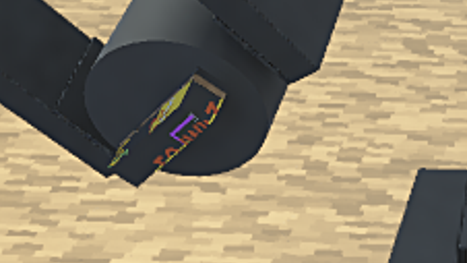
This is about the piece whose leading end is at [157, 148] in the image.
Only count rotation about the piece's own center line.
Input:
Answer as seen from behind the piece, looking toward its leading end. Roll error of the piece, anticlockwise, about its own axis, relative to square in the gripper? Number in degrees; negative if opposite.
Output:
-11
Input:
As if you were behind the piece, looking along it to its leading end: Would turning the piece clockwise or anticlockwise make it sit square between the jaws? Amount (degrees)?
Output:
11 deg anticlockwise
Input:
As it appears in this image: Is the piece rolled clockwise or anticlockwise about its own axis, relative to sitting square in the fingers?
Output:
Anticlockwise
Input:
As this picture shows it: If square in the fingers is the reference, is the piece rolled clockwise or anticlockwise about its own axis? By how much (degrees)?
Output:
11 deg anticlockwise
